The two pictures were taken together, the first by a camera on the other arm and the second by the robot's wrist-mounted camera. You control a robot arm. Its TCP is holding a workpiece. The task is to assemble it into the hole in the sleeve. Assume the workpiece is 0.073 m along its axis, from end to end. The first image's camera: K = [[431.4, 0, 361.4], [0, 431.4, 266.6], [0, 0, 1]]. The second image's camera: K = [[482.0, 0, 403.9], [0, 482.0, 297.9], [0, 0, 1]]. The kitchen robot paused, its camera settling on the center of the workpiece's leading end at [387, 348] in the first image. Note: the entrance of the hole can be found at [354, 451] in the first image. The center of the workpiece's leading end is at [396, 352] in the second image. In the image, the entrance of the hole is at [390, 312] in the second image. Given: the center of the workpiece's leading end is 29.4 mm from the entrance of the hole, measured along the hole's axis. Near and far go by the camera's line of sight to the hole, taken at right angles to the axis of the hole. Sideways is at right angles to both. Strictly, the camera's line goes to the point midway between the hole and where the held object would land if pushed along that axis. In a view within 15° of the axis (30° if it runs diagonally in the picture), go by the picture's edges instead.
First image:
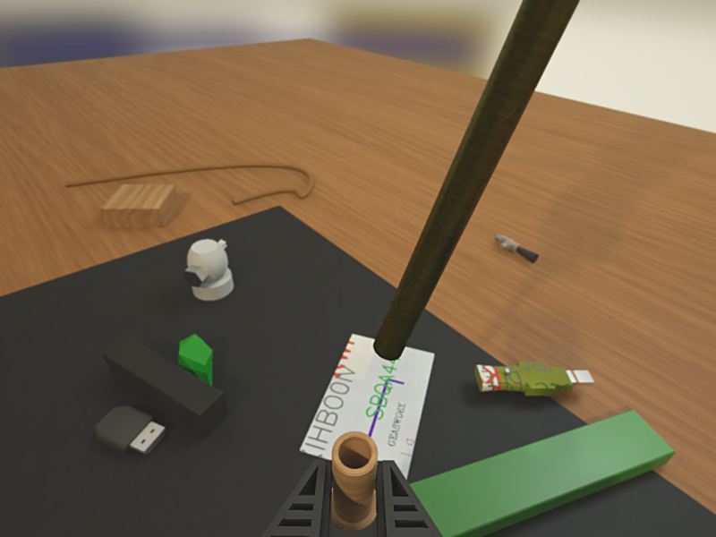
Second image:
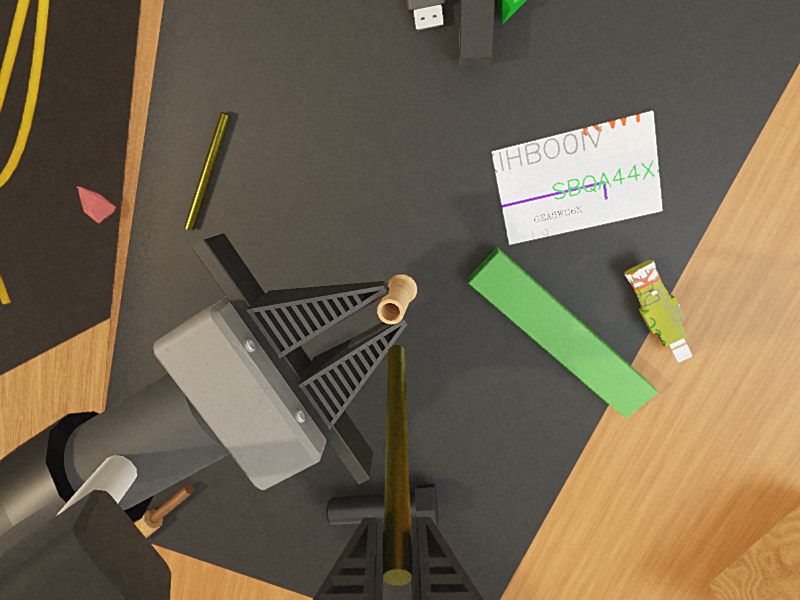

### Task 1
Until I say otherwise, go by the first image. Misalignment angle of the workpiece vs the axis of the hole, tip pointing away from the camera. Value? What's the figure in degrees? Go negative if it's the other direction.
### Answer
-4

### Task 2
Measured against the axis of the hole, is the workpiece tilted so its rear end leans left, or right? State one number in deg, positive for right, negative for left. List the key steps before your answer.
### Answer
Tip at [387, 348]
50 mm back along its center line: [513, 80]
If it were straight, that would be at [415, 68]
The difference has a component of 102.9 px right
At about 8.5 px/mm, that's 102.9 / 8.5 = 12.1 mm
Its rear end leans asin(12.1 / 50) = 14° that way, so its tip points left
Answer: 14

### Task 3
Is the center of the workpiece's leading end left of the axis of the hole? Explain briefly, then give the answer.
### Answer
Tip at [387, 348], hole at [354, 451]
Gap along the axis ≈ 29.4 mm
Pushed straight in, it lands at [379, 430]
Its miss has a component of 22.7 px right
Scale that way ≈ 4.38 px/mm
Offset = 22.7 / 4.38 = 5.2 mm
Answer: No

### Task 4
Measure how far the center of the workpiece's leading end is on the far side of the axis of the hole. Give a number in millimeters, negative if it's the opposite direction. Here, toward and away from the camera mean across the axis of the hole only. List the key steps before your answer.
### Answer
The first image: tip at [387, 348], hole at [354, 451]
The second image: tip at [396, 352], hole at [390, 312]
Let g be the gap along the axis, d the offset away from the first image's camera, and s the offset to the right in the first image
s ≈ 5.2 mm
In the first image it looks 18.1 mm out along the axis: 0.45 g + 0.89 d - 0.05 s = 18.1
In the second image it looks 10.8 mm out along the axis: 0.41 g - 0.72 d + 0.57 s = 10.8
Solving: g = 29.3 mm, d = 5.8 mm
Answer: 5.8
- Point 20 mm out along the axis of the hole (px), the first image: [356, 401]
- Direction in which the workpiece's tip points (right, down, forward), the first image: [-0.27, 0.77, 0.58]
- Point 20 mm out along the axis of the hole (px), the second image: [379, 333]
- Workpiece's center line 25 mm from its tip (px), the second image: [396, 405]
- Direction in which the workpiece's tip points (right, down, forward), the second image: [-0.02, -0.51, 0.86]
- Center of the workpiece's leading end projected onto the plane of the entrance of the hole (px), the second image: [409, 318]

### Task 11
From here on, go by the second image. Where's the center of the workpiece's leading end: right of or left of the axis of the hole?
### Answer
Right

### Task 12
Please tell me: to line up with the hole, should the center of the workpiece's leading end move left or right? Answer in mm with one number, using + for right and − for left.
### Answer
-7.7
